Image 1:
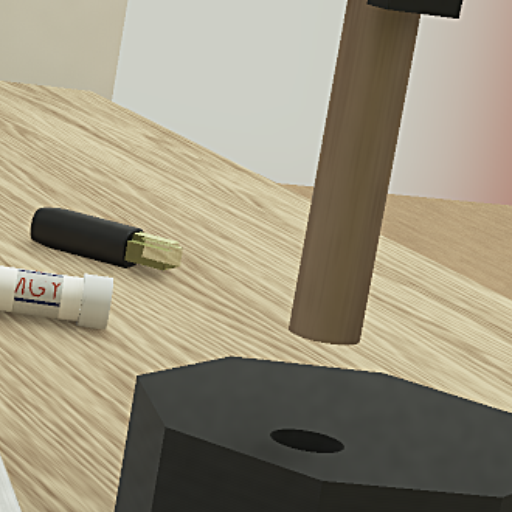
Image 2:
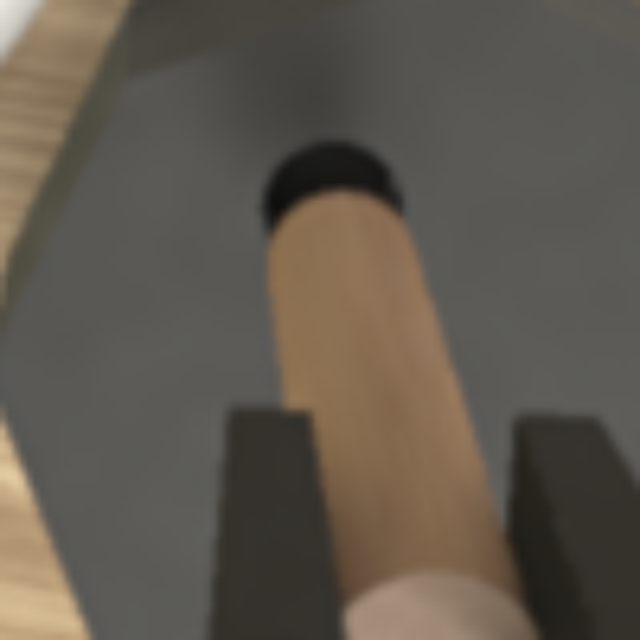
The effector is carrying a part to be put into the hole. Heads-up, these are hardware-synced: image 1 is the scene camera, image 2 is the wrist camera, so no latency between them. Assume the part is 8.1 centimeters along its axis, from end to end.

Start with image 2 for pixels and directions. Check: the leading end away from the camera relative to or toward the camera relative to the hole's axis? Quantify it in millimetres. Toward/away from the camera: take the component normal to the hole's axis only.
1.2 mm toward
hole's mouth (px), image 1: (307, 440)
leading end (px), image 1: (324, 334)
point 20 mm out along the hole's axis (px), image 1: (325, 339)
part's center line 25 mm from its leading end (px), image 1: (348, 204)
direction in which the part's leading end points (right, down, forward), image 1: [-0.19, 0.96, 0.18]
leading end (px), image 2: (340, 264)
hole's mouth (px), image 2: (331, 209)
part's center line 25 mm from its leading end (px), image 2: (361, 358)
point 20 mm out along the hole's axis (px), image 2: (346, 272)
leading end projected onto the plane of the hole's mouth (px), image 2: (326, 198)
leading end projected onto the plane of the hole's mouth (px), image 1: (304, 442)

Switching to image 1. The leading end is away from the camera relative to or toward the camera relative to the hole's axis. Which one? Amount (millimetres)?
1.2 mm toward

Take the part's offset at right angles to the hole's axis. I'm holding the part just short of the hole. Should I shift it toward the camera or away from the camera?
I should shift it away from the camera.
